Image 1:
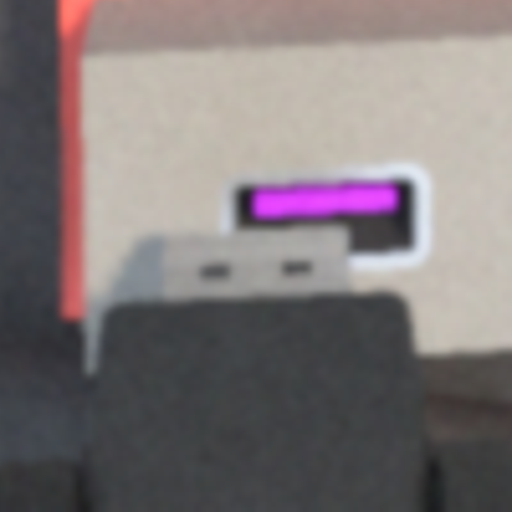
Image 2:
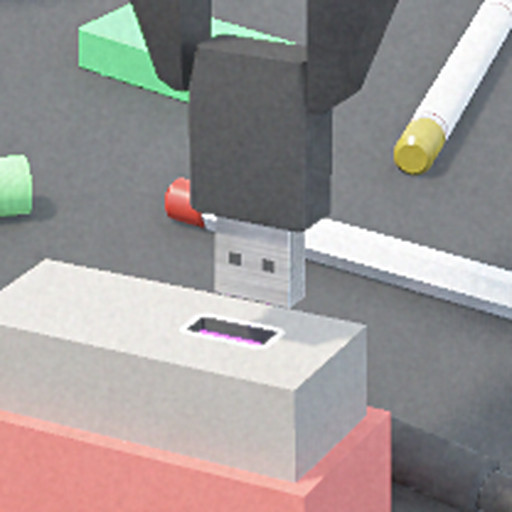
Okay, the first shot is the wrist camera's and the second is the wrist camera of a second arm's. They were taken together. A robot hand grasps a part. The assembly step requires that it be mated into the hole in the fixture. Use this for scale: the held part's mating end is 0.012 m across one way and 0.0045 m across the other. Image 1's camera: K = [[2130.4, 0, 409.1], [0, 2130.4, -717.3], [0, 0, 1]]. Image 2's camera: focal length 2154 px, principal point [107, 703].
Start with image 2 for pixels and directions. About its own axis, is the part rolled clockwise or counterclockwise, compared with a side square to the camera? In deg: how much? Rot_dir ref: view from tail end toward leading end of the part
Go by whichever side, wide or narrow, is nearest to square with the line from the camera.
30 degrees clockwise

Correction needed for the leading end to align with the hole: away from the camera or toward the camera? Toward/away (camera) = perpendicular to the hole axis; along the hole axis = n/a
away

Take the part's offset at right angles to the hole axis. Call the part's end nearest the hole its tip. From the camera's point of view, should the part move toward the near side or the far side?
Toward the far side.

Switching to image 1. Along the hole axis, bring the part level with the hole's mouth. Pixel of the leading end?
[255, 222]

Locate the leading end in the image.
[256, 262]

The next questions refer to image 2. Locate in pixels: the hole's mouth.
[231, 331]

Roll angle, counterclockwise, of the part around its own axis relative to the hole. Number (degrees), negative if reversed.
0

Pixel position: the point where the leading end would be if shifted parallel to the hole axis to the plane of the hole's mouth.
[261, 337]

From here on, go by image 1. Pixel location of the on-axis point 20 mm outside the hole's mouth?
[339, 354]

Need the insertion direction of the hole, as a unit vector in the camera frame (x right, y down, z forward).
[-0.08, 0.03, 1.00]

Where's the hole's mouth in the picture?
[325, 219]

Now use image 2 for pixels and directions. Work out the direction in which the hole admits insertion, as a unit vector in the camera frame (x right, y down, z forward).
[0.07, 0.81, 0.58]

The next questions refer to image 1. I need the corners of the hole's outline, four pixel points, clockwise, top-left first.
[232, 185], [416, 176], [417, 253], [233, 262]

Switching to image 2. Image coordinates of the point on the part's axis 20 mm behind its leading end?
[260, 156]

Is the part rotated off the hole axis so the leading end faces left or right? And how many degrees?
2 degrees left

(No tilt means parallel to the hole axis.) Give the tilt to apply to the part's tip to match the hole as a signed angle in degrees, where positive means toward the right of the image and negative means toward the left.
+2°

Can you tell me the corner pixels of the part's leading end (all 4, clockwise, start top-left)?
[214, 293], [231, 281], [305, 297], [289, 309]

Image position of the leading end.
[260, 295]

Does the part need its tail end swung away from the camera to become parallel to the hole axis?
no

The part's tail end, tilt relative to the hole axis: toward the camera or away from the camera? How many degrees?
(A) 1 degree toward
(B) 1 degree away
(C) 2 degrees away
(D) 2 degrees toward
C

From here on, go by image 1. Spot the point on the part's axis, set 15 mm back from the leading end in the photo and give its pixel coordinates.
[256, 382]

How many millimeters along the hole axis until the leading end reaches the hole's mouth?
6.5 mm

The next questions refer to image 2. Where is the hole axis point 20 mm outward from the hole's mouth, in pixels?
[226, 198]
